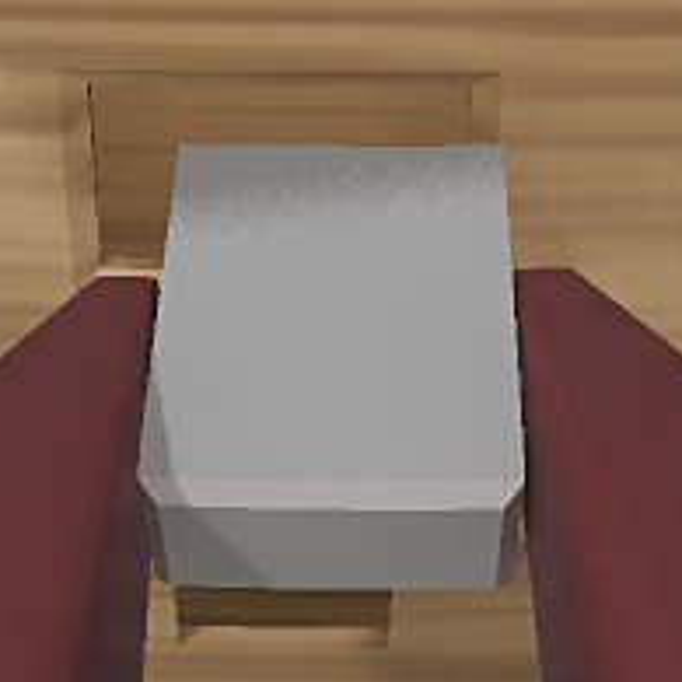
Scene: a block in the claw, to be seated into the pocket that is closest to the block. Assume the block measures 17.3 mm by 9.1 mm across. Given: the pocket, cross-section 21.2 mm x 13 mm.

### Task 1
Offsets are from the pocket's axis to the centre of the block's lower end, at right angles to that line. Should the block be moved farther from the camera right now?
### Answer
Yes

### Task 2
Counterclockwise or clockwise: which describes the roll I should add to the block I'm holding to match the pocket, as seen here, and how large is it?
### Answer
Clockwise, 2°.

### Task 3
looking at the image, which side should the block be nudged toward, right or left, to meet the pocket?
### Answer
left

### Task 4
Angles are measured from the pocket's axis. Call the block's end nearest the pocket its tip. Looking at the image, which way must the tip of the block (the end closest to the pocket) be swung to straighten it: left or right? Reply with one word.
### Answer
left

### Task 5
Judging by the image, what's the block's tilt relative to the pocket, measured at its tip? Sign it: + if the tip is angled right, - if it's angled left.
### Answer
2°

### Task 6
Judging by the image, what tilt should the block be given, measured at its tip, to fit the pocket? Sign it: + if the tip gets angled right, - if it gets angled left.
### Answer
-2°

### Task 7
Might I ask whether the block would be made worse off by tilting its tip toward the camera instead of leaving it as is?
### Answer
Yes
